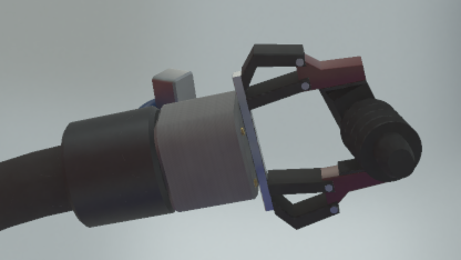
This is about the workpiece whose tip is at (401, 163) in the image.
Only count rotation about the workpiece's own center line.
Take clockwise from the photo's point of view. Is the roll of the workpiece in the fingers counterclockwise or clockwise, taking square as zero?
counterclockwise
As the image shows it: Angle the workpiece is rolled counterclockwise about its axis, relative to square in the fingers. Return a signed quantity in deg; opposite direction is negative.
15
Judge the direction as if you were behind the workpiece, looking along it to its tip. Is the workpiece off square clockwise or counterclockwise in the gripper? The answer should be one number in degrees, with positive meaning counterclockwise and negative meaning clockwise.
-15
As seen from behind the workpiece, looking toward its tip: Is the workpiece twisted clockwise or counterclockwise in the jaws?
clockwise
